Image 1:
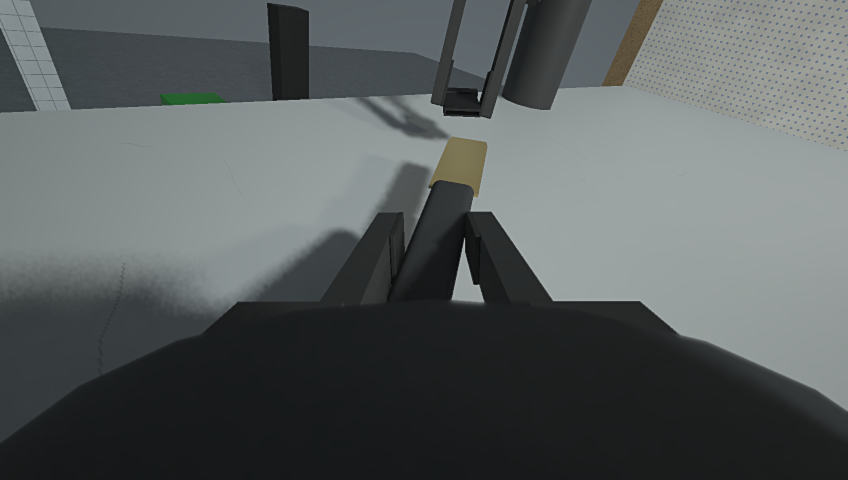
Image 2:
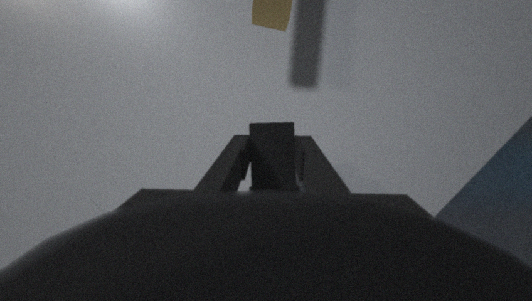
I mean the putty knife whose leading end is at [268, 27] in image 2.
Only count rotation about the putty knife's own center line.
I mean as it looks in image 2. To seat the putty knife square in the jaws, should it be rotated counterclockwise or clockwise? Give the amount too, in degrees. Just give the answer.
6° clockwise
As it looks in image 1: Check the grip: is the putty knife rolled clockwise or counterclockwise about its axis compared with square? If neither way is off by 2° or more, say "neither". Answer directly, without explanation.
Clockwise
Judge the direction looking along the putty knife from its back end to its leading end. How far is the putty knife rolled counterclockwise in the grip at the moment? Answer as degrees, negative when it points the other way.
-6
